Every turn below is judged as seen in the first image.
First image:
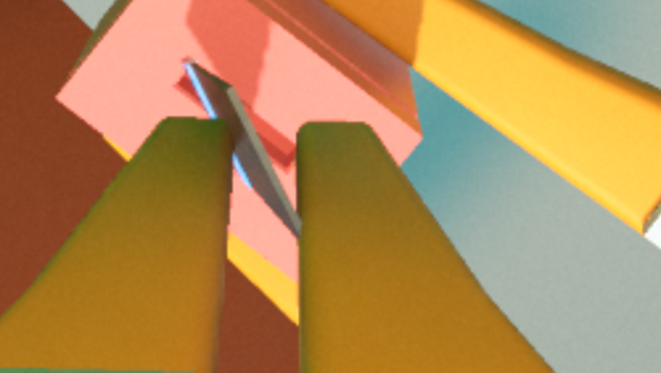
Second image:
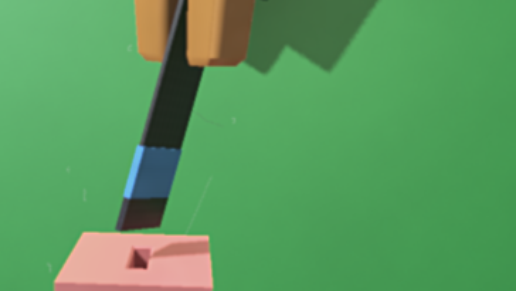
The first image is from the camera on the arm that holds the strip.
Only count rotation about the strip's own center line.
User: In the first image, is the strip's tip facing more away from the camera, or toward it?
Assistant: Away
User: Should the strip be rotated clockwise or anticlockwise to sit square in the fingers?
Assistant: Clockwise
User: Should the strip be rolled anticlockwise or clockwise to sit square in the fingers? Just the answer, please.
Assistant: Clockwise
